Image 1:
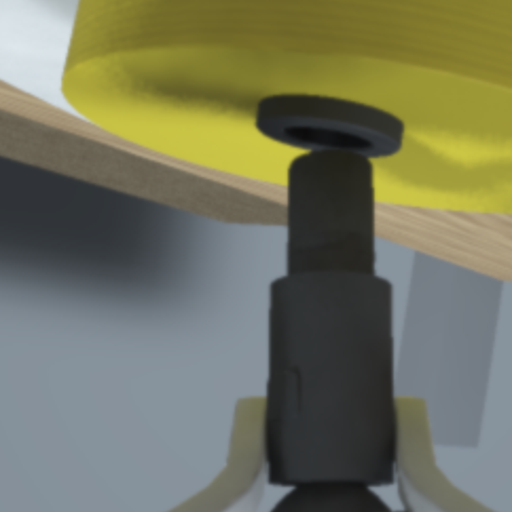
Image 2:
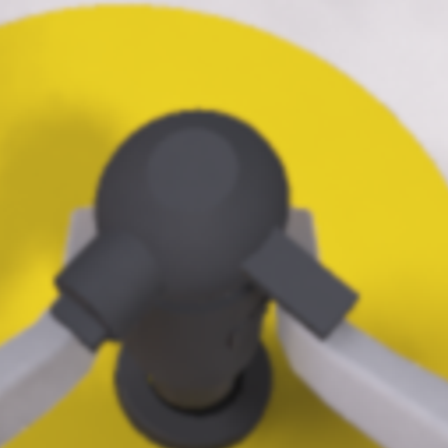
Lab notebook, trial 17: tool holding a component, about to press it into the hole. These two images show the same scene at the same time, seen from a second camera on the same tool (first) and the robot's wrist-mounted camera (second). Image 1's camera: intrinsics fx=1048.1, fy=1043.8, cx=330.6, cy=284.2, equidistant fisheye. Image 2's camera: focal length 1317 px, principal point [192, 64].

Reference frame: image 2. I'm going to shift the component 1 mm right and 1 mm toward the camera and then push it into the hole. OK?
No. That move goes the wrong way. Swing the component's tail end 5 degrees right and 13 degrees away from the camera, pivoting on its leading end. Shift the component 1 mm right and 1 mm away from the camera. Then guide it straight in.
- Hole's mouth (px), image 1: [327, 139]
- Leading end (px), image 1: [331, 165]
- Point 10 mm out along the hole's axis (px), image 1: [316, 208]
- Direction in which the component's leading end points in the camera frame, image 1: [0.00, -0.97, 0.26]
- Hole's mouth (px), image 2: [196, 368]
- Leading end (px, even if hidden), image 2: [192, 362]
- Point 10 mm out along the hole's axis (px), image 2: [208, 333]
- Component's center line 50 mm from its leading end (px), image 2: [192, 210]
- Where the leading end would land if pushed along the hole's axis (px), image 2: [187, 376]
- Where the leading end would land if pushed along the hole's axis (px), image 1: [335, 139]

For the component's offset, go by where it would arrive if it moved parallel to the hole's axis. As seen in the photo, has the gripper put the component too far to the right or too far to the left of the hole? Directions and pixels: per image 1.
It has put it too far to the right.

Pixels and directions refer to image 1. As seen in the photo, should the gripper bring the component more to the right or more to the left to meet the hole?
It should bring it more to the left.
